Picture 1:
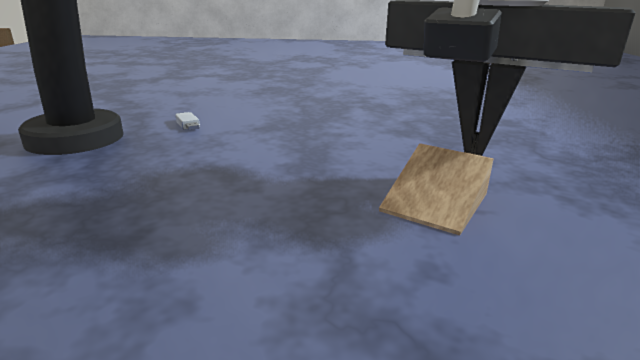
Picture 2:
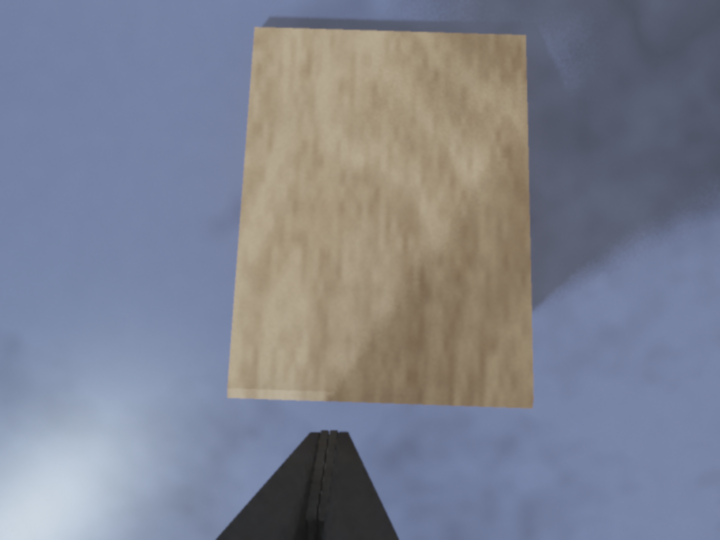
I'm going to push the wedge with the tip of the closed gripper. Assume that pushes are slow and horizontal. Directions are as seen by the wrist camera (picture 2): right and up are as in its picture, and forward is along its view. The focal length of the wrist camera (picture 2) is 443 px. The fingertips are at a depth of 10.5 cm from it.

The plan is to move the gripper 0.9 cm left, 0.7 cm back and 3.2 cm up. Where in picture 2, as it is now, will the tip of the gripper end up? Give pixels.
[285, 308]

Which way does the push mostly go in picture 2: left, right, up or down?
up

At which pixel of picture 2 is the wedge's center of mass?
[382, 249]

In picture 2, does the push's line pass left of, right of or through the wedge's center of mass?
Left of it

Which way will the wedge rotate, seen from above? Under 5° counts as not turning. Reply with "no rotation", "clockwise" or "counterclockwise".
clockwise
